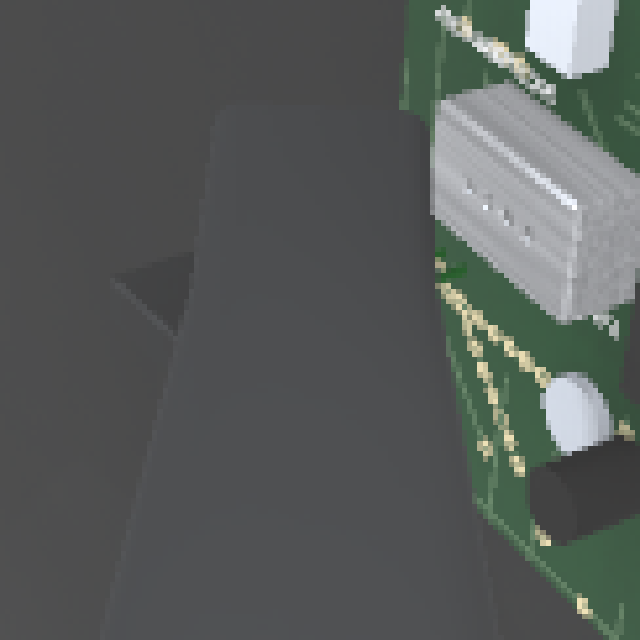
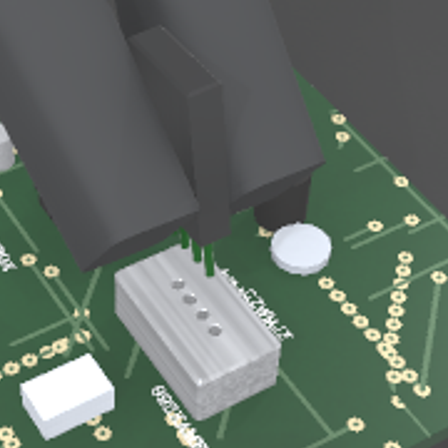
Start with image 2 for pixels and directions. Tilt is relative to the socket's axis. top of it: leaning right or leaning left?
left
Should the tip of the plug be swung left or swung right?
It should be swung left.
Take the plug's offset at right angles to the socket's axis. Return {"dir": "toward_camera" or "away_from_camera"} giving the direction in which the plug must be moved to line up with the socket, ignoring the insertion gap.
{"dir": "toward_camera"}
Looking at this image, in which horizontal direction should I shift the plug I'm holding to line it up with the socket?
To the right.
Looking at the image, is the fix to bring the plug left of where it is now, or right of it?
The fix is to bring it right.
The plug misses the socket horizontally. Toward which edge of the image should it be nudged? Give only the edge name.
right
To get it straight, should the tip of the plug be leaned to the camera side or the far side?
Lean it 3° to the far side.
